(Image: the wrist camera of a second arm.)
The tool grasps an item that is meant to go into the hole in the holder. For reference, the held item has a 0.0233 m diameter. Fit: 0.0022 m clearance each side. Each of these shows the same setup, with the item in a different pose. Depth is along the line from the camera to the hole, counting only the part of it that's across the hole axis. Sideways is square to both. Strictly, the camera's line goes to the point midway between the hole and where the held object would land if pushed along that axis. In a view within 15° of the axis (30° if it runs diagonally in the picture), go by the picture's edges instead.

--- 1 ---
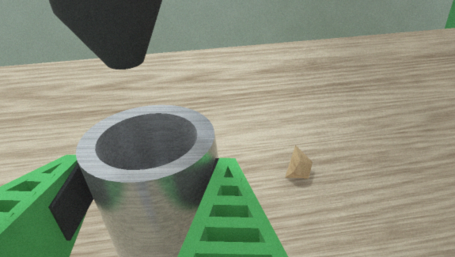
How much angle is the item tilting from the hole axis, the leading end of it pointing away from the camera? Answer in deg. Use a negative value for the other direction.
0
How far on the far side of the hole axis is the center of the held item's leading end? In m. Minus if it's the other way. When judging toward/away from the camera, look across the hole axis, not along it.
0.0000
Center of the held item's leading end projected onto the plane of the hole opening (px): (147, 139)

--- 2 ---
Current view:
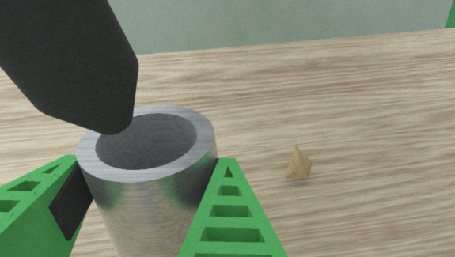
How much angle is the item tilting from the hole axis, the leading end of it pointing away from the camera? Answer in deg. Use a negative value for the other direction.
12
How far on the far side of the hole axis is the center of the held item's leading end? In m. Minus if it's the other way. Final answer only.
-0.0101
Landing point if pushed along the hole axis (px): (129, 165)

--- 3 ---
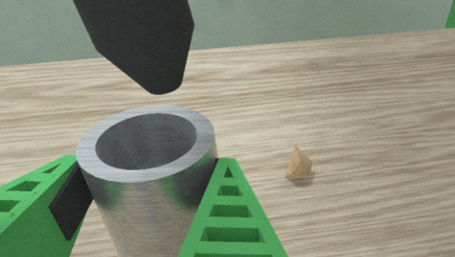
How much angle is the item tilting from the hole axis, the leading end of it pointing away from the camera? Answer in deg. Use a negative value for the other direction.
0
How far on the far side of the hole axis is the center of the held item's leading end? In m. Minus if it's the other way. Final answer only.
-0.0033
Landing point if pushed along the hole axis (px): (177, 140)

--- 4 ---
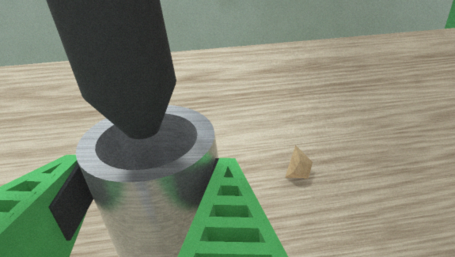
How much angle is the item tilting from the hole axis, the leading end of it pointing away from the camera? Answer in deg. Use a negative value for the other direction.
0
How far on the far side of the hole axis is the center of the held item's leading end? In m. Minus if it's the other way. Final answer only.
0.0003
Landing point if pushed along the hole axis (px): (145, 139)
